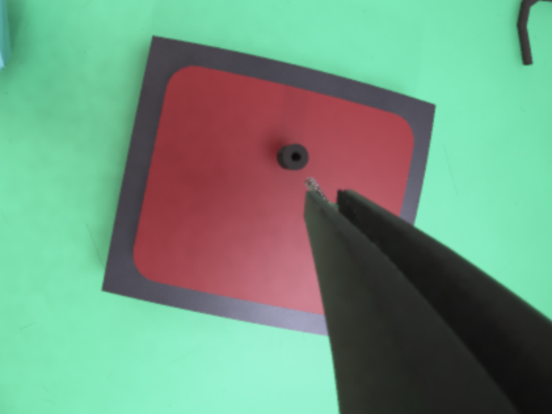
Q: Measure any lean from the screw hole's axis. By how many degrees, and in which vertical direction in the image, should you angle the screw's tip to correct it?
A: 21.4° down

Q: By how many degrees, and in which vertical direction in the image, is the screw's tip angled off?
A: 21.4° up

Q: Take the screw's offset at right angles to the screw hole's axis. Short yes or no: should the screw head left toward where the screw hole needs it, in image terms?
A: No

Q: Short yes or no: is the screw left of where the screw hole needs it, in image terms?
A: Yes

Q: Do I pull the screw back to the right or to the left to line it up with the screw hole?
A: right

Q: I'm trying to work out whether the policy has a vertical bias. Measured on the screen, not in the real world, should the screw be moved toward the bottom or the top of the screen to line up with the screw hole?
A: Top

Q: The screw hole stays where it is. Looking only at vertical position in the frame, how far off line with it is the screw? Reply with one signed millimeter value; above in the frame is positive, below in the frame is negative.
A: -7.8 mm

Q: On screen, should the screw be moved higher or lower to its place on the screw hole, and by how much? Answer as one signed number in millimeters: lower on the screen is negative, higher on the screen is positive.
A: +7.8 mm
